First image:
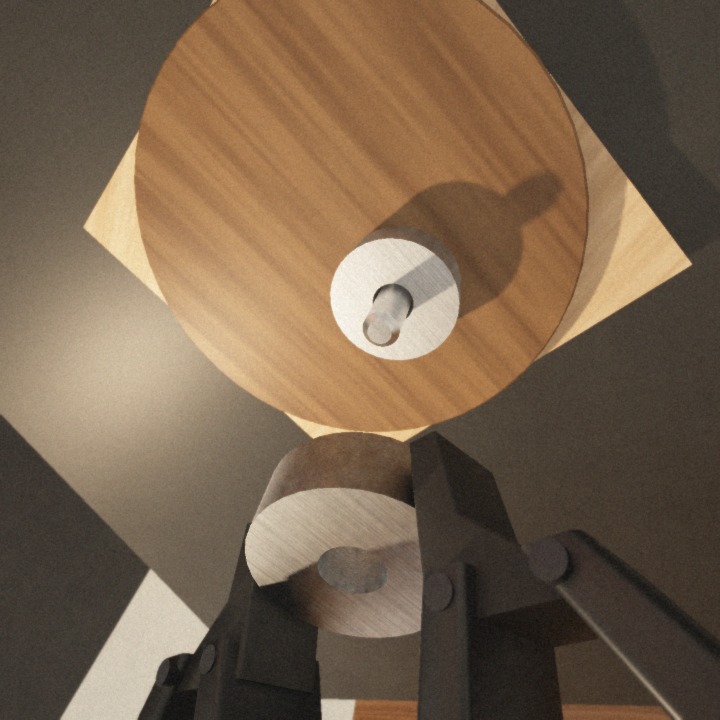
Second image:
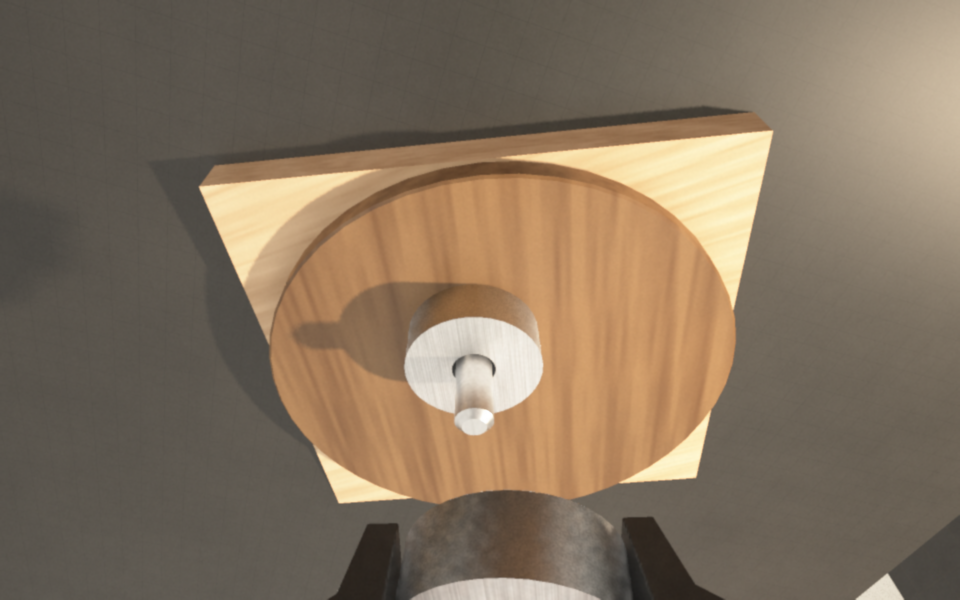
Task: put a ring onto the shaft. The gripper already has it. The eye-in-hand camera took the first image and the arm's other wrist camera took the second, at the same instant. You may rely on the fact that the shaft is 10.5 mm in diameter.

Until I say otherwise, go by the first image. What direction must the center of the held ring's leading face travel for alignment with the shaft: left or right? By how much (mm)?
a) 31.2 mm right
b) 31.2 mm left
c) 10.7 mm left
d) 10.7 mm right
c
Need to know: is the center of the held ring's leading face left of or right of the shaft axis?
right
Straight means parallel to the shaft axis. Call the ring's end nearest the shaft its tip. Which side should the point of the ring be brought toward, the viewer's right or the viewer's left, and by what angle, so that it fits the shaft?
The viewer's right, 5°
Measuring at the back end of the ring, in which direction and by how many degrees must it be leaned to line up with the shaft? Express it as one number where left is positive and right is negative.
+5°
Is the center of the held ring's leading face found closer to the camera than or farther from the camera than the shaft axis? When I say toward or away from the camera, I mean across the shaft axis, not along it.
farther
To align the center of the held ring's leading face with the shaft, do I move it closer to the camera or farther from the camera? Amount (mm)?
closer, 16.0 mm
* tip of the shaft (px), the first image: [379, 332]
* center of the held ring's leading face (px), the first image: [363, 508]
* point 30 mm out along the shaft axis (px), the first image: [351, 393]
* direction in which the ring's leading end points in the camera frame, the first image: [0.14, -0.48, 0.87]
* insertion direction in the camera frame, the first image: [0.23, -0.49, 0.84]
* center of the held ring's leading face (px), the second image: [514, 557]
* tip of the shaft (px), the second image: [474, 427]
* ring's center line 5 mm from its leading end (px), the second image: [513, 583]
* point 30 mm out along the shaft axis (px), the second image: [475, 535]
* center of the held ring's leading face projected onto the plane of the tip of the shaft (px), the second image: [503, 379]
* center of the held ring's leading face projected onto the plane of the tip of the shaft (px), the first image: [398, 391]
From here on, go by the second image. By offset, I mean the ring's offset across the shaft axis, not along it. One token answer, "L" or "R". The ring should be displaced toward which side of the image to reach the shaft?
L
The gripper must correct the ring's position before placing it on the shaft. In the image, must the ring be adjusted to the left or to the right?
To the left
